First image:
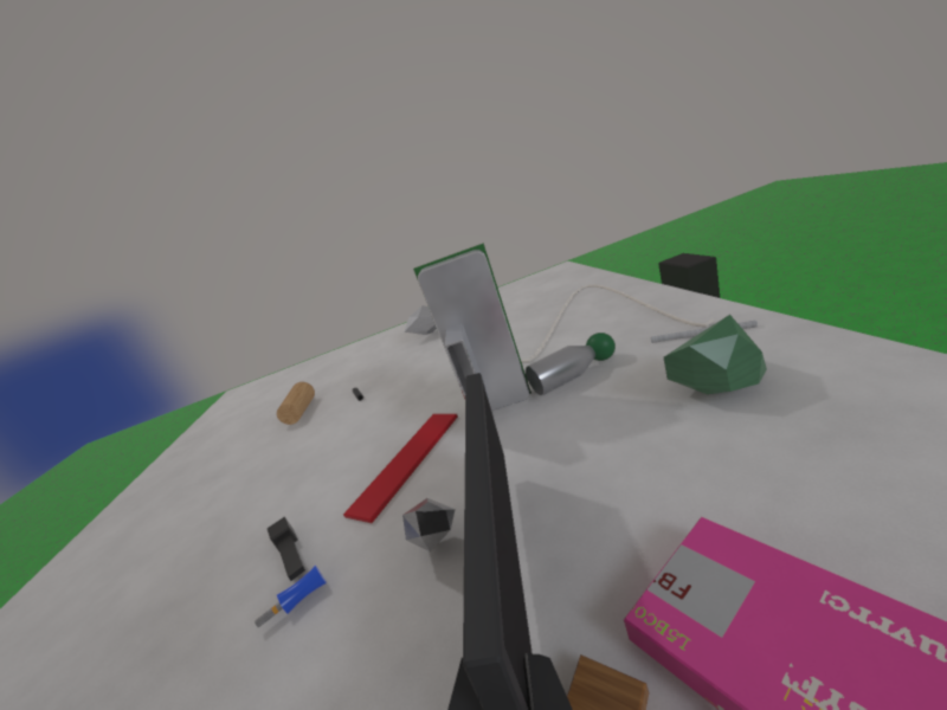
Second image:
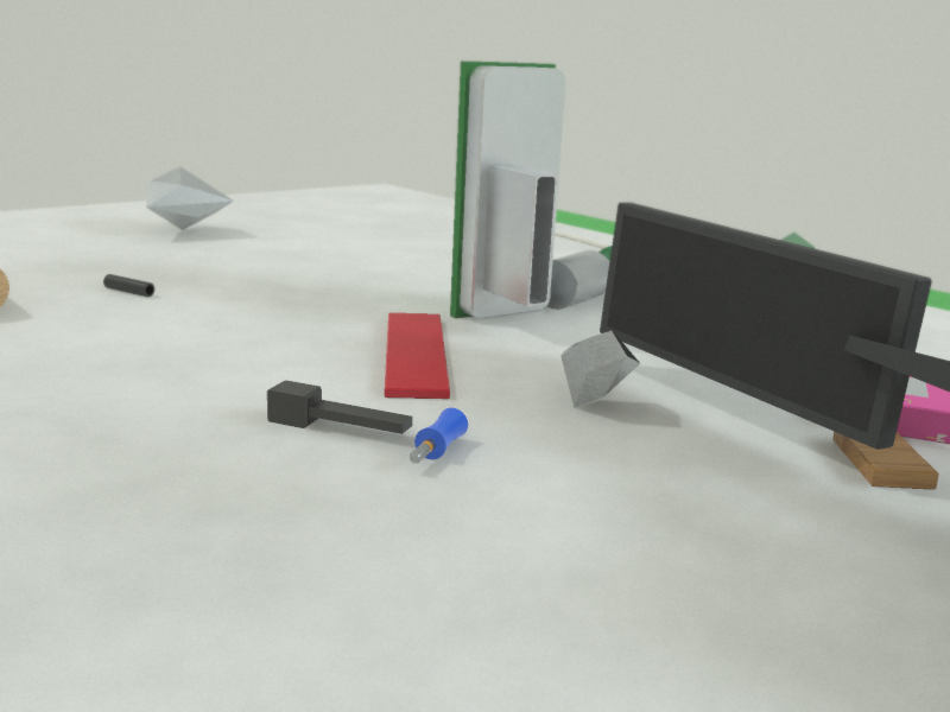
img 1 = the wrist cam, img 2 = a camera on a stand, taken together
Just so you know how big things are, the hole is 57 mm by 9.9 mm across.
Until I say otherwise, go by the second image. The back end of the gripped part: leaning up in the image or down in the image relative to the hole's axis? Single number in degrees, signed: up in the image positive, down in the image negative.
-0.9
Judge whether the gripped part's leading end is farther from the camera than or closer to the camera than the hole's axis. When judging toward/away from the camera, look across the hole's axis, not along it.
farther
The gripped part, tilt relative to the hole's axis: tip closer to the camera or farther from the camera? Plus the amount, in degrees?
1.4° farther
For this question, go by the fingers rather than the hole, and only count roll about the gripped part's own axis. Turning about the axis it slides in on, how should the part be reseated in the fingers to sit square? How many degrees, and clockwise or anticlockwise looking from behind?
15.4 degrees clockwise
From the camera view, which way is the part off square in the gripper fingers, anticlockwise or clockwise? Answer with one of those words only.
anticlockwise
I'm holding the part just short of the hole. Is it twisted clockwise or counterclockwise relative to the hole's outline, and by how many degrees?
Clockwise, 3.8 degrees.
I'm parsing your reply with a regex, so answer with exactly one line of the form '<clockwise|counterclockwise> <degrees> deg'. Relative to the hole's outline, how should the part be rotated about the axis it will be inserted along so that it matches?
counterclockwise 3.8 deg
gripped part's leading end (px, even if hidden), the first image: (485, 417)
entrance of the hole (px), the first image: (469, 383)
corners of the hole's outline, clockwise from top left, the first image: (446, 346), (461, 341), (489, 417), (476, 421)
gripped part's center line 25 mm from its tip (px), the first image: (488, 444)
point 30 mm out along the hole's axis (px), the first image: (470, 405)
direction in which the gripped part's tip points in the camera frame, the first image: [0.00, -0.39, 0.92]
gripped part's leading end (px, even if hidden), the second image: (615, 268)
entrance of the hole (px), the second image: (542, 241)
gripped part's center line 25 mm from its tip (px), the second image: (655, 281)
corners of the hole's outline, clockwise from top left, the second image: (537, 177), (555, 176), (546, 302), (529, 304)
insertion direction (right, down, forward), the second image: [-0.56, -0.28, 0.78]
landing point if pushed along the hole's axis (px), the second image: (554, 249)
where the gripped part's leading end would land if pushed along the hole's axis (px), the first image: (481, 385)
